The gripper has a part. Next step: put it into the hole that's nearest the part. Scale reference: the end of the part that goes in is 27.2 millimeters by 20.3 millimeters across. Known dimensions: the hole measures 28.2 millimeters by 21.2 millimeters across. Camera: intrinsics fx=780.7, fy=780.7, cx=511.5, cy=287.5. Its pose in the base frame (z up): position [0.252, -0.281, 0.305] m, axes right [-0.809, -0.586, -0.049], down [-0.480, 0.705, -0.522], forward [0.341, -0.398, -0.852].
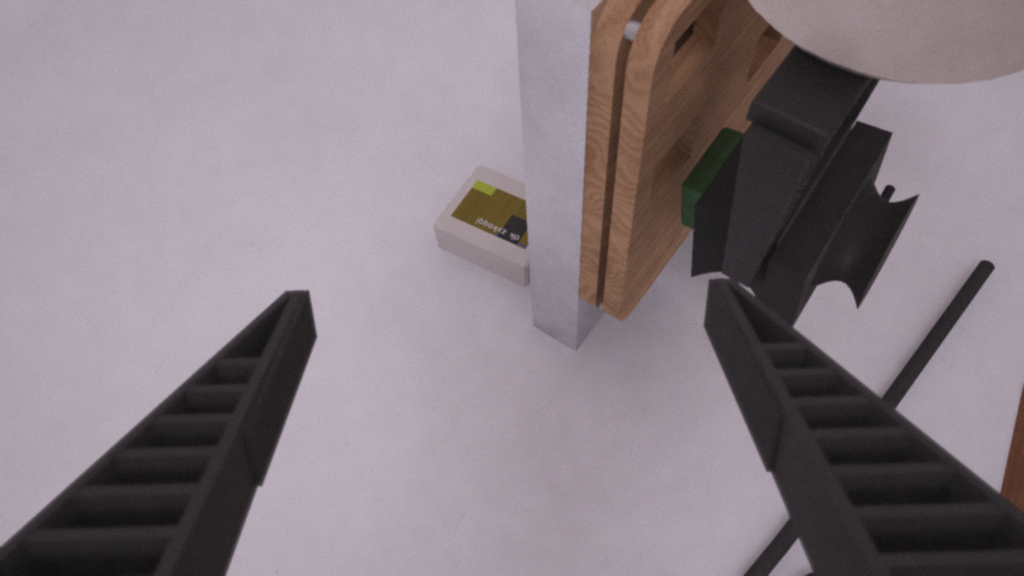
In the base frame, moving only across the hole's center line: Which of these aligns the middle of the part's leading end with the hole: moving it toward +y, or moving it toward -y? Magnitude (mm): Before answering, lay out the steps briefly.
Move toward the bottom of the picture ≈ 0.1 mm, along [0.00, 0.78, -0.63]
Move away from the viewer ≈ -9.2 mm, along [0.00, -0.63, -0.78]
y: 0.1 × 0.78 + -9.2 × -0.63 = 5.9 mm
Answer: +y, 5.9 mm

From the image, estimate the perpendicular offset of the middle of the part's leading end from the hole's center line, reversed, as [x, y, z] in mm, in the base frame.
[0.0, 5.8, 7.1]

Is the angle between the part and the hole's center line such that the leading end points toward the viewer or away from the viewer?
away

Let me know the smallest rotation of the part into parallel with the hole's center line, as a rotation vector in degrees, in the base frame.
[0, -6, 0]

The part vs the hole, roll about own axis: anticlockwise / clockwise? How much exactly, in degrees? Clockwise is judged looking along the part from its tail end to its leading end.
anticlockwise, 4 degrees

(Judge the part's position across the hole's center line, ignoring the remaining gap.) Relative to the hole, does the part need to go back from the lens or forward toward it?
Forward toward the lens, 9.2 mm.

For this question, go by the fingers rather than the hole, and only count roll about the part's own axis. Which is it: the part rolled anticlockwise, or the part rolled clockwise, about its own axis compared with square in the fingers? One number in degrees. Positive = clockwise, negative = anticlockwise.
-4

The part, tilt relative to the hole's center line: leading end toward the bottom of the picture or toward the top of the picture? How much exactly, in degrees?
down, 4 degrees

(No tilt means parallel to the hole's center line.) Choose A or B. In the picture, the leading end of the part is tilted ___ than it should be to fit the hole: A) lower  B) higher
A

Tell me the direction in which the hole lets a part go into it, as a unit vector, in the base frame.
[1.00, 0.00, 0.00]

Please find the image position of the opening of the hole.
[673, 162]

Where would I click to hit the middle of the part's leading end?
[701, 175]

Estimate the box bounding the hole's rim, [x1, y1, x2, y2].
[647, 111, 700, 212]

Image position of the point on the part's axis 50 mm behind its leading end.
[853, 236]

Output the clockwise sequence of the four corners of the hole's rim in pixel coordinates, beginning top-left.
[700, 111], [690, 156], [647, 212], [654, 169]

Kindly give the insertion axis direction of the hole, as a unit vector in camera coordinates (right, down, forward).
[-0.81, -0.48, 0.34]

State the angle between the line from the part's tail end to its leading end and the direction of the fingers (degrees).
82 degrees

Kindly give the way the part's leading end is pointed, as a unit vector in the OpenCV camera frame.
[-0.80, -0.42, 0.42]

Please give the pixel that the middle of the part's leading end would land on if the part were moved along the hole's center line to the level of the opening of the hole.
[680, 165]

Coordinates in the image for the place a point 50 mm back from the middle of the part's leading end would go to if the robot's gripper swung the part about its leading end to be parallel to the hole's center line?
[848, 246]

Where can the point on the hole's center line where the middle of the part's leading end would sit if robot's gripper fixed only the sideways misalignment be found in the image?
[695, 173]
